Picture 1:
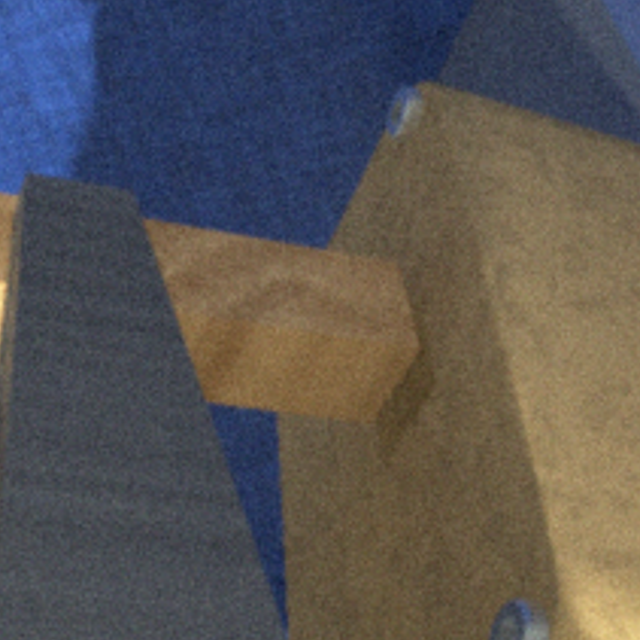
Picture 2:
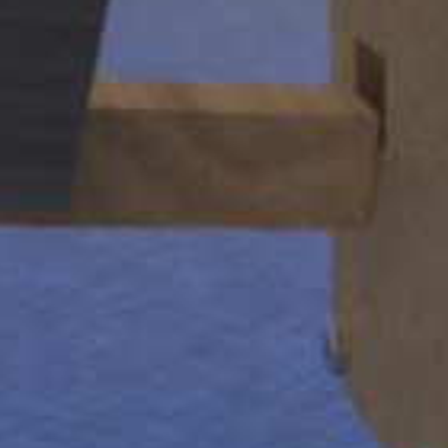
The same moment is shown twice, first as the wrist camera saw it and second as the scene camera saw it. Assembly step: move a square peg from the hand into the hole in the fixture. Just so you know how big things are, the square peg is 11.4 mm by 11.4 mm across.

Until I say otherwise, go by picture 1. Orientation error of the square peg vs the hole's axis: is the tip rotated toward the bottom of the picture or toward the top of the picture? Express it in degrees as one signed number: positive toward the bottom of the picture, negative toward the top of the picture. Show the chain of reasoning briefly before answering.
Tip at (389, 343)
20 mm back along its center line: (200, 314)
If it were straight, that would be at (199, 299)
The difference has a component of 15.3 px toward the bottom of the picture
At about 10.57 px/mm, that's 15.3 / 10.57 = 1.4 mm
Its back end leans asin(1.4 / 20) = 4° that way, so its tip points toward the top of the picture
Answer: -4
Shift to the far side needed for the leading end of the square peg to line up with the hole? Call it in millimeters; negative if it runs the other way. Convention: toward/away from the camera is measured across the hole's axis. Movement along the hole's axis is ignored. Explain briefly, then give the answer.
Picture 1: tip at (389, 343), hole at (401, 382)
Picture 2: tip at (363, 157), hole at (370, 106)
Let g be the gap along the axis, d the offset away from picture 1's camera, and s the offset downward in picture 1
s ≈ -3.5 mm
In picture 1 it looks 2.0 mm out along the axis: 0.92 g + 0.38 d + 0.01 s = 2.0
In picture 2 it looks 4.9 mm across the axis (down is positive): 0.88 d - 0.47 s = 4.9
Solving: g = 0.7 mm, d = 3.7 mm
Answer: -3.7
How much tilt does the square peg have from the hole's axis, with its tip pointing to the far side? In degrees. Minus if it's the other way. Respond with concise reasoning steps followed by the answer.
If it were straight, the square peg would be seen about 68° from end-on
It's seen about 64° from end-on
Its back end leans 68 - 64 = 4° to the near side, so its tip points to the far side
Answer: 4
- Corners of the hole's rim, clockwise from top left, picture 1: (418, 297), (436, 386), (382, 467), (370, 379)
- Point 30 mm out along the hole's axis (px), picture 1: (102, 314)
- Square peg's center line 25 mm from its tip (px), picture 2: (106, 150)
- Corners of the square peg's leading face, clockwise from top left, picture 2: (355, 92), (382, 120), (371, 224), (345, 192)
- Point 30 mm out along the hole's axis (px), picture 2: (57, 127)
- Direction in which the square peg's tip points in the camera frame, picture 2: [0.95, 0.04, 0.31]
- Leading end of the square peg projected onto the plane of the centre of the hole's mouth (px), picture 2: (370, 156)
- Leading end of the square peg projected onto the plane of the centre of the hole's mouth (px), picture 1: (395, 344)
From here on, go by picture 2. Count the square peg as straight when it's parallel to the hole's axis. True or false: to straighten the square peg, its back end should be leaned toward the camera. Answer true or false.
false
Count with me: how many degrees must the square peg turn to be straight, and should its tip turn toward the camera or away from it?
2 degrees, toward the camera.
